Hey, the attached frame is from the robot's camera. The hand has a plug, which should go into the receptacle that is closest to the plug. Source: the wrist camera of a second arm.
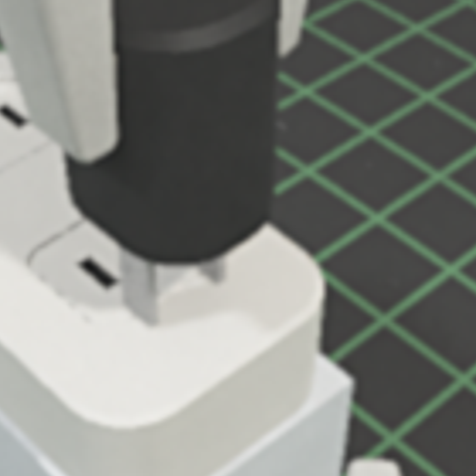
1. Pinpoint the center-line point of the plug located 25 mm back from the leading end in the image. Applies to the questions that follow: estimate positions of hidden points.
[168, 163]

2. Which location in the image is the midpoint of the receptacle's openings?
[130, 252]

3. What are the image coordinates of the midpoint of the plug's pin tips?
[174, 293]

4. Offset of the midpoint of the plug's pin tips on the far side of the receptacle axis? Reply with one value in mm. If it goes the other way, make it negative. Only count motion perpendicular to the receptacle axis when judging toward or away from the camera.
-9.3

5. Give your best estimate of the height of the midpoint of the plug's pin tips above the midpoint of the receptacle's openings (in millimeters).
0.2

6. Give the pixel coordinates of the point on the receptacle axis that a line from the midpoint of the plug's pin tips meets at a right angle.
[130, 251]

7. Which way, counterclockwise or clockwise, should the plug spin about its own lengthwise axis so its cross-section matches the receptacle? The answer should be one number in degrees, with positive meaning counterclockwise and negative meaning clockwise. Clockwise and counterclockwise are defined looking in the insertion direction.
0

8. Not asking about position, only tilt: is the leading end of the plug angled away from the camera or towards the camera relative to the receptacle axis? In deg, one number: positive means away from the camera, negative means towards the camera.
0

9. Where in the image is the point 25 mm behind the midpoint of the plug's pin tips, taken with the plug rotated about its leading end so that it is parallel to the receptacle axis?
[168, 163]

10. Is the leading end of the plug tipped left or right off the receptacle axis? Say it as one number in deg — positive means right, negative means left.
0

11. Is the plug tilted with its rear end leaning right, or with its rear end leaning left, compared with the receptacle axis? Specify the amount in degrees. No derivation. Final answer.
0°
